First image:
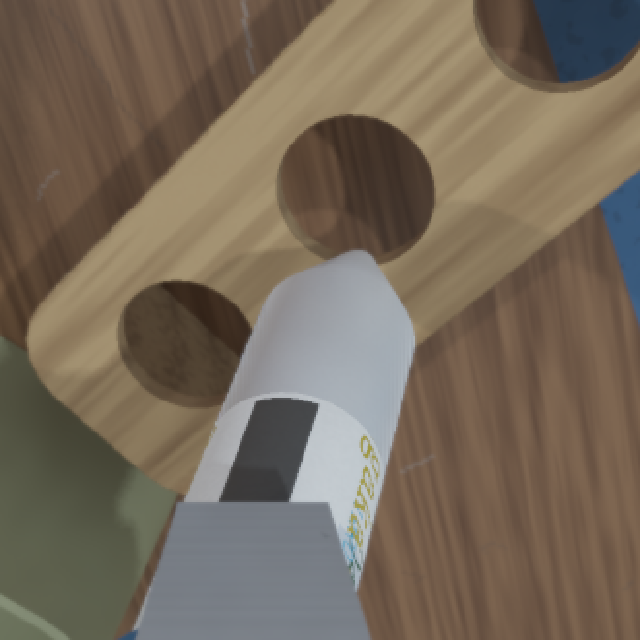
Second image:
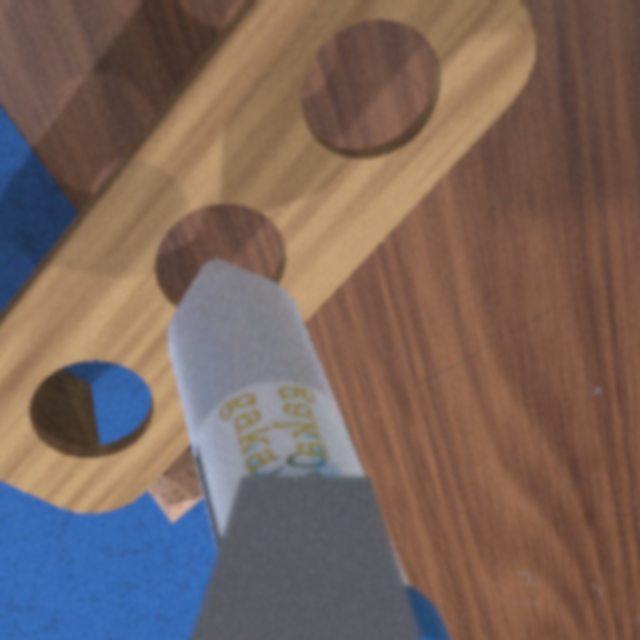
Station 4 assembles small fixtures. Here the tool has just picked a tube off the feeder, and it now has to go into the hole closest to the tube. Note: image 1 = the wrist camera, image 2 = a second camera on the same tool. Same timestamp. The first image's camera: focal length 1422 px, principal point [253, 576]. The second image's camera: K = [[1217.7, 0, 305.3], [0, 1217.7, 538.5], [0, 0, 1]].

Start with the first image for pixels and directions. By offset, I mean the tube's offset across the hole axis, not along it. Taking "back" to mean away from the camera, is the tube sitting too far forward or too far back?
too far back

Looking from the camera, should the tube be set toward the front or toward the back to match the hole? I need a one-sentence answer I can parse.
It should be set toward the front.

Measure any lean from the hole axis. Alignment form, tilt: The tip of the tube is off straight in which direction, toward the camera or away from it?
The tip is off straight by 2.8° toward the camera.

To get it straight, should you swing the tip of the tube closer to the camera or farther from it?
farther

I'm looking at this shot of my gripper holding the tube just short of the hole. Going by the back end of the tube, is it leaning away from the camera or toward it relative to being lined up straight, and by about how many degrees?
Away from the camera, 2.8°

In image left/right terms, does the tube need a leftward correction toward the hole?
Yes

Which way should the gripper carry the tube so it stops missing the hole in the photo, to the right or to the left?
It should carry it to the left.
